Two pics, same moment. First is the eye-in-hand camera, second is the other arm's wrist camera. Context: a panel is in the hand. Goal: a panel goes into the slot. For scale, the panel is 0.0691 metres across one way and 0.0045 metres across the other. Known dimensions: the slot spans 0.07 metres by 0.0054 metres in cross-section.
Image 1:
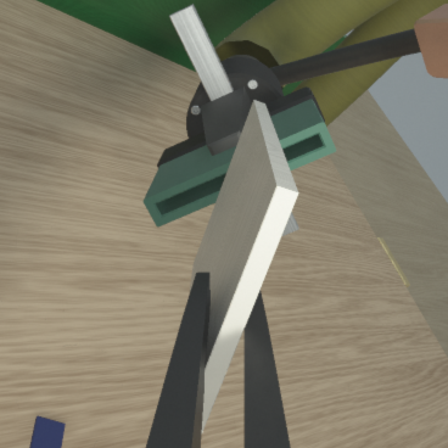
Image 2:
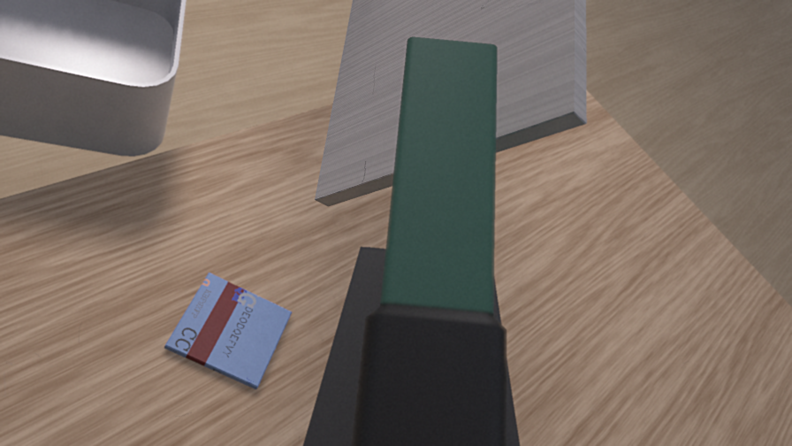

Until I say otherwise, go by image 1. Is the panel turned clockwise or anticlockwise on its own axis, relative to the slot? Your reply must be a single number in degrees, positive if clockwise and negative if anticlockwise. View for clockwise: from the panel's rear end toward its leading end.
-45

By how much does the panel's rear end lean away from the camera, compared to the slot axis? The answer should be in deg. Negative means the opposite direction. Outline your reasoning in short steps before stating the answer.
Leading end at x=228, y=185
50 mm back along its center line: x=227, y=242
If it were straight, that would be at x=221, y=250
The difference has a component of 8.5 px nearer to the camera
At about 3.11 px/mm, that's 8.5 / 3.11 = 2.7 mm
Its rear end leans asin(2.7 / 50) = 3° that way, so its leading end points further from the camera
Answer: -3

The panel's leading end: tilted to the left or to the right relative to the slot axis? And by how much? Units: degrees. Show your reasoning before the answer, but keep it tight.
Leading end at x=228, y=185
50 mm back along its center line: x=227, y=242
If it were straight, that would be at x=221, y=250
The difference has a component of 5.7 px to the right
At about 3.45 px/mm, that's 5.7 / 3.45 = 1.7 mm
Its rear end leans asin(1.7 / 50) = 2° that way, so its leading end points to the left
Answer: 2° left

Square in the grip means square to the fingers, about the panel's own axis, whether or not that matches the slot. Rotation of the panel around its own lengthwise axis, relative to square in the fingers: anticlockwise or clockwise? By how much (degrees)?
20° clockwise

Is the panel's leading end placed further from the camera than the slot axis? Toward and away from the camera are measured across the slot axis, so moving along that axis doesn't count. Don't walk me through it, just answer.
yes

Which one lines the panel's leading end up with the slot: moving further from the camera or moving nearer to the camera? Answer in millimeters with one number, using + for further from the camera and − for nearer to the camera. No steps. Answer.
-2.3

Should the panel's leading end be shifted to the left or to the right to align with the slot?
right

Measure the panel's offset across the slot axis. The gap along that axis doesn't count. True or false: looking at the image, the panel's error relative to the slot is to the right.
False
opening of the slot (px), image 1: x=238, y=176
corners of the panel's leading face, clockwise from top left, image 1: x=253, y=99, x=265, y=103, x=204, y=266, x=193, y=262
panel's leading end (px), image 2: x=428, y=168
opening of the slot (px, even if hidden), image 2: x=429, y=179
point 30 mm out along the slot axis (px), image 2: x=437, y=62
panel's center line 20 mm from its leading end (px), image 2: x=436, y=89
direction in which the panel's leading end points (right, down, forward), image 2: [-0.12, 0.91, -0.39]
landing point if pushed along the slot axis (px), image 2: x=426, y=189
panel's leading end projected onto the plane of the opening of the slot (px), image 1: x=228, y=180

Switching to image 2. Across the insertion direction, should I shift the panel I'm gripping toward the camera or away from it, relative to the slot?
I should shift it toward the camera.
